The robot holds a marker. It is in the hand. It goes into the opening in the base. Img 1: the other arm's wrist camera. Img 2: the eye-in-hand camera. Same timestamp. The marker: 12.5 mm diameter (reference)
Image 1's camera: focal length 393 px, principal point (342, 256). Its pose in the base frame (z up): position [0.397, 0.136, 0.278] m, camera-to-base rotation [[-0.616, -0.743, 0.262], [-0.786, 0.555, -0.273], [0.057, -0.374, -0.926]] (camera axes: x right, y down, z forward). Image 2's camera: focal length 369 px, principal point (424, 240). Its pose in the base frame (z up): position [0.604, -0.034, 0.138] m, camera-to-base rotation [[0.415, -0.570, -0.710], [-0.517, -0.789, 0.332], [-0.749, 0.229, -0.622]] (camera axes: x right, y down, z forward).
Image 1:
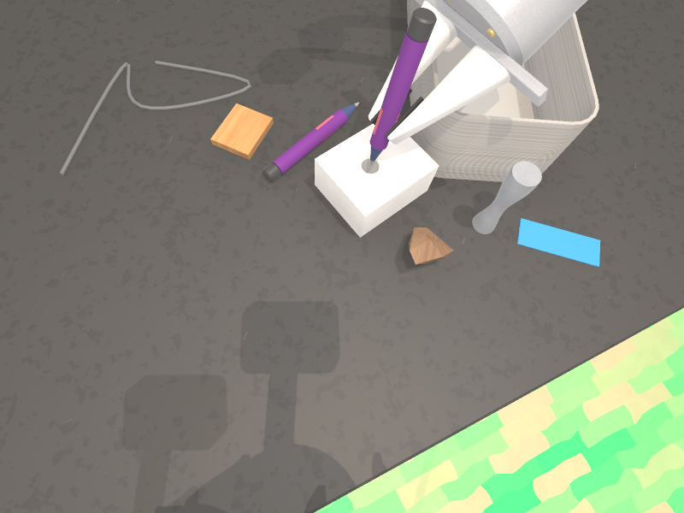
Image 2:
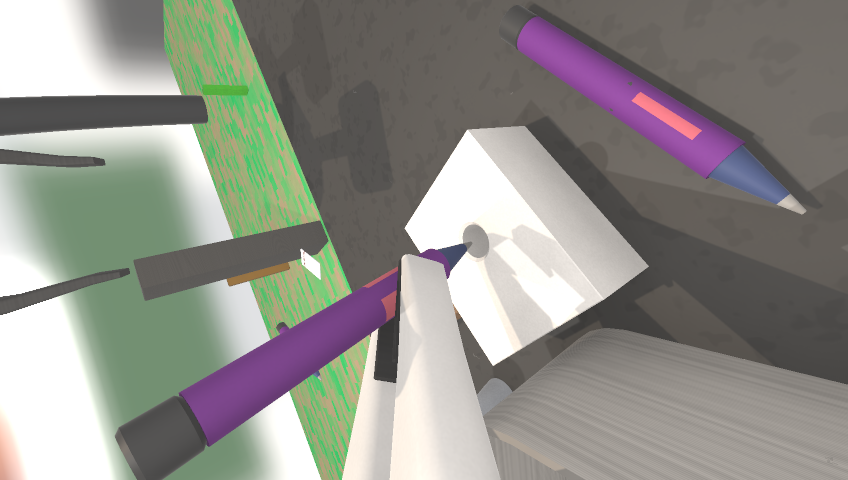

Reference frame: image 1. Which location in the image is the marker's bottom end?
(370, 164)

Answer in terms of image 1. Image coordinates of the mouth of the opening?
(370, 165)

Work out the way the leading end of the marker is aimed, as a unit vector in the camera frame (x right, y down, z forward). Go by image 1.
[-0.18, 0.47, 0.86]

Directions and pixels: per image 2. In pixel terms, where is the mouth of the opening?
(473, 242)

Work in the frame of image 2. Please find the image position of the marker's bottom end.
(471, 243)

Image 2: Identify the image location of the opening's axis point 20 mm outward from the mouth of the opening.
(435, 255)

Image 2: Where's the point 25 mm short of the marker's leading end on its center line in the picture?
(429, 269)

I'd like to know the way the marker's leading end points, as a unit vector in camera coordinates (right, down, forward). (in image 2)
[0.65, -0.35, 0.68]

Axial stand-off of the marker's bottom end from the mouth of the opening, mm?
1.1 mm

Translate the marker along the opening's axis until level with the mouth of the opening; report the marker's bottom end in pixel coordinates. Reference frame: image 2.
(473, 242)

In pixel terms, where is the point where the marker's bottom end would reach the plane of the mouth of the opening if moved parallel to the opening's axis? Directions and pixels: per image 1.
(370, 165)

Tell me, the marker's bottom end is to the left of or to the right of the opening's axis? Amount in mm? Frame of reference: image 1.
0.2 mm right

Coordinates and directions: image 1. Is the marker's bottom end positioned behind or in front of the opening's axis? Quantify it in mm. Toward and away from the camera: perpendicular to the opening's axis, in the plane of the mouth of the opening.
0.1 mm in front

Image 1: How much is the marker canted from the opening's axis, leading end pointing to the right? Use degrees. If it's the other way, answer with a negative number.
-6

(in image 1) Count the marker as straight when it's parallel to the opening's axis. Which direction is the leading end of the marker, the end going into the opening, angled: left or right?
left

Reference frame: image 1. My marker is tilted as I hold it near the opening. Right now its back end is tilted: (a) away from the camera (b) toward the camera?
a

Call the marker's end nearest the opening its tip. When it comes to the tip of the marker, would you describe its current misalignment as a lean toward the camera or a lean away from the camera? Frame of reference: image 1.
Toward
